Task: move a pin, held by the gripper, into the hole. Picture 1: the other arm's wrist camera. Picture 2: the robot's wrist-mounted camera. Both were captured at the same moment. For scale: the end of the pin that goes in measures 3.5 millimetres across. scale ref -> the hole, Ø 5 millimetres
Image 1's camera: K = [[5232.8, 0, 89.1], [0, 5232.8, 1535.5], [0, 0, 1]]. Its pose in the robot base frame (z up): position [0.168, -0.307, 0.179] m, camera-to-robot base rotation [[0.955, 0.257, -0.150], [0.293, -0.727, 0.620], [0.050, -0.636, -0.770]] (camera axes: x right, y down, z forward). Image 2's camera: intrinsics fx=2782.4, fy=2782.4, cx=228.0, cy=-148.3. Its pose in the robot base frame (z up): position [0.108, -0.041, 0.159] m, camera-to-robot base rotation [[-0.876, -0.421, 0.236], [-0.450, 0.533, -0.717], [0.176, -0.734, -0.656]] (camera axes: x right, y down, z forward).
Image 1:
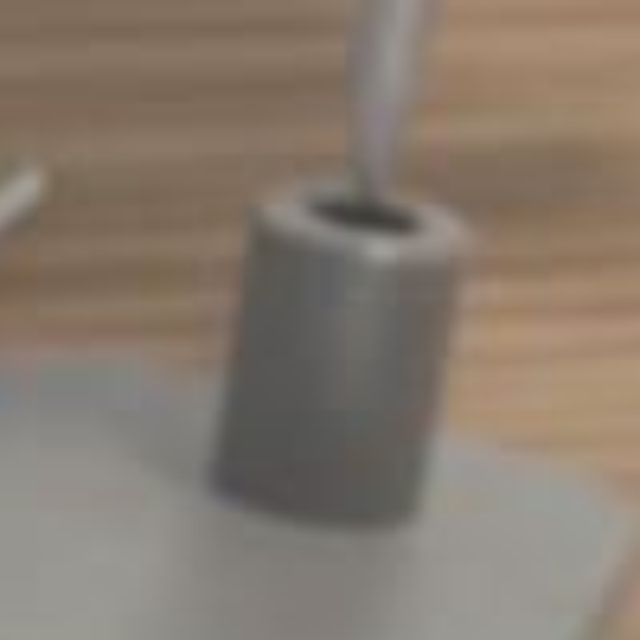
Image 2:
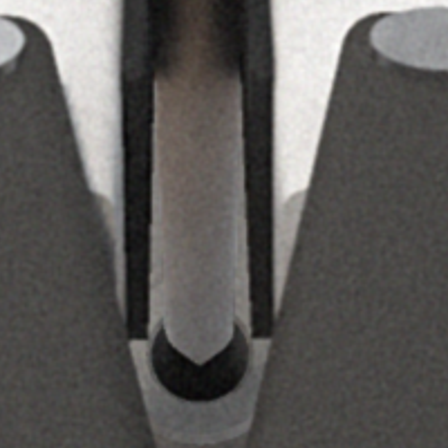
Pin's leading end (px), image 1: (362,207)
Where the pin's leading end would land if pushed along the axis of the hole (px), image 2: (199,360)
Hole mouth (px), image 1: (364,213)
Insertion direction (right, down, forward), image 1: [-0.15, 0.85, 0.50]
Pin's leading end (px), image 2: (199,359)
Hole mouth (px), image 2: (200,353)
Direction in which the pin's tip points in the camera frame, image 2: [-0.01, 0.50, 0.87]
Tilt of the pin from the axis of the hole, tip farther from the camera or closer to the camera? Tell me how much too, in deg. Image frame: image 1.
0°
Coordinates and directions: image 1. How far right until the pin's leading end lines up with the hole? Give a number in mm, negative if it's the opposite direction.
0.1
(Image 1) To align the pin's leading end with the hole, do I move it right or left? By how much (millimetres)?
Right, 0.1 mm
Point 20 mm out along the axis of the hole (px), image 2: (198,201)
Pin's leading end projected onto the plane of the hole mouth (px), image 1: (362,210)
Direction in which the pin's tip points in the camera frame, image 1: [-0.15, 0.85, 0.50]
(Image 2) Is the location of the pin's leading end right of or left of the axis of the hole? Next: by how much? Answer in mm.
0.0 mm
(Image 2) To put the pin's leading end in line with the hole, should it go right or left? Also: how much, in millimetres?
0.0 mm
